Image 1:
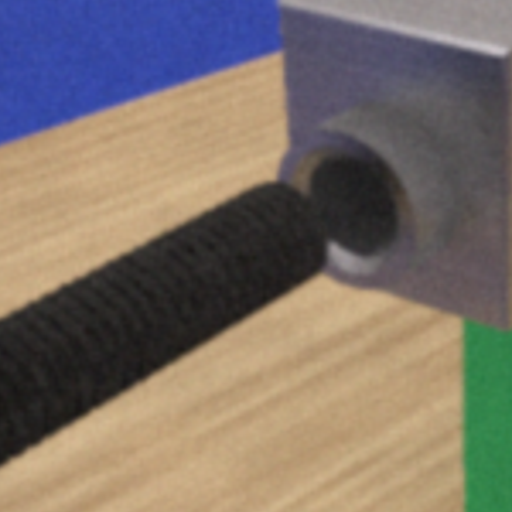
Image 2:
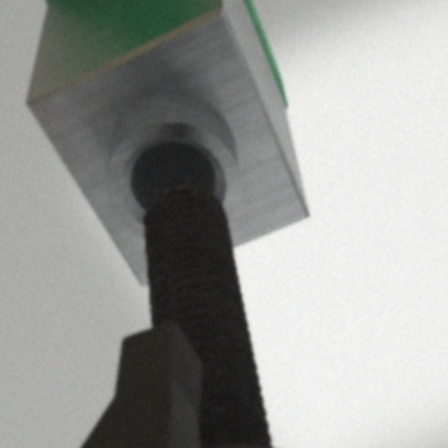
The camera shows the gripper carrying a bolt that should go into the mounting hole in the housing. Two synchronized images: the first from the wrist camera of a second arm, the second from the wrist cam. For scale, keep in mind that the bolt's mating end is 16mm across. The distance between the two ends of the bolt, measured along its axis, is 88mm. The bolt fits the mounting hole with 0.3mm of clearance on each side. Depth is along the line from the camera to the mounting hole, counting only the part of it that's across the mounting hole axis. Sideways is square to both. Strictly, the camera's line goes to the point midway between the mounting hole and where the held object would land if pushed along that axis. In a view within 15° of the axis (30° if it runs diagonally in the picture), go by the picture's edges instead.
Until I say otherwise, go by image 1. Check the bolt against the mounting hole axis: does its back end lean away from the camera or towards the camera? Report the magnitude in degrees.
away, 2°

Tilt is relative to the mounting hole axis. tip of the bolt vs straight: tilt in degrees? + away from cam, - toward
-2°

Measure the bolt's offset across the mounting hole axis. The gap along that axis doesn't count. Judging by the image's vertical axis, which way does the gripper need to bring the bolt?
Down

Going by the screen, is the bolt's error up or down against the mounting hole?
The error is up on the screen.

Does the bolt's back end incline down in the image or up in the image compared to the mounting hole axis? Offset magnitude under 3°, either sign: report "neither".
neither

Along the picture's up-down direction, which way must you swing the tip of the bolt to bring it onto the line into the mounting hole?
Upward
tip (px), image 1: (290, 229)
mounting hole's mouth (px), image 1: (345, 211)
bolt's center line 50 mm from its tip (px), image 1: (15, 383)
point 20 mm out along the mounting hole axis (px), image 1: (260, 265)
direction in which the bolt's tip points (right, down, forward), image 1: [0.53, -0.41, 0.75]
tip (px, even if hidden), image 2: (185, 222)
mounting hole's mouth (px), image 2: (173, 187)
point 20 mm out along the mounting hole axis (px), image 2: (175, 246)
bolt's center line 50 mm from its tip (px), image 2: (210, 405)
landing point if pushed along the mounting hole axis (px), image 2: (184, 190)
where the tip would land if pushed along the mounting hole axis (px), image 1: (336, 200)

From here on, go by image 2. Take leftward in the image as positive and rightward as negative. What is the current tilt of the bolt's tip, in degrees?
3°
